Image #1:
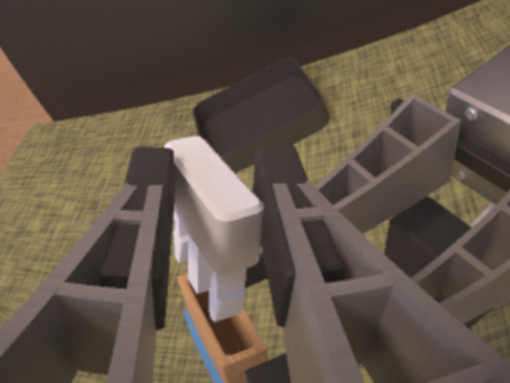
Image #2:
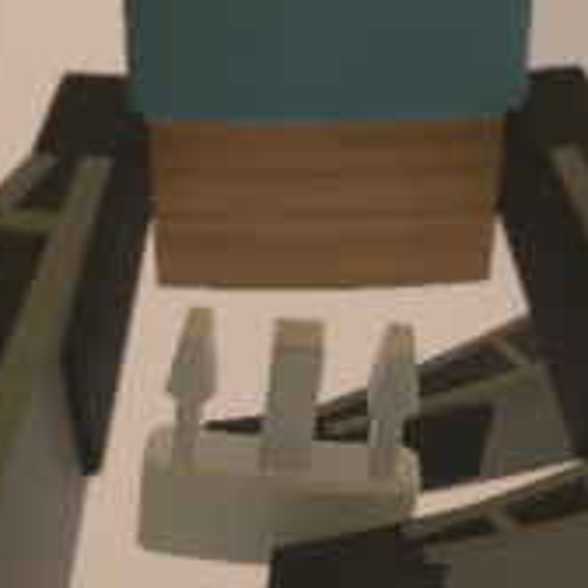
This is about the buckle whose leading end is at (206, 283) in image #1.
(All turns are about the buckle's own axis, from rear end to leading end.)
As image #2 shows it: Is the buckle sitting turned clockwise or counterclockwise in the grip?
Clockwise
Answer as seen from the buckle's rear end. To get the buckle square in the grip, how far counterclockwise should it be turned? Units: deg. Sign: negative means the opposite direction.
-22
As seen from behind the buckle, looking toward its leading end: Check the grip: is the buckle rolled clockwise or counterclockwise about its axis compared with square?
Counterclockwise
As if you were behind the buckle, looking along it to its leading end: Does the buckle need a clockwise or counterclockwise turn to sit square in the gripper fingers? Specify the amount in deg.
Clockwise, 22°
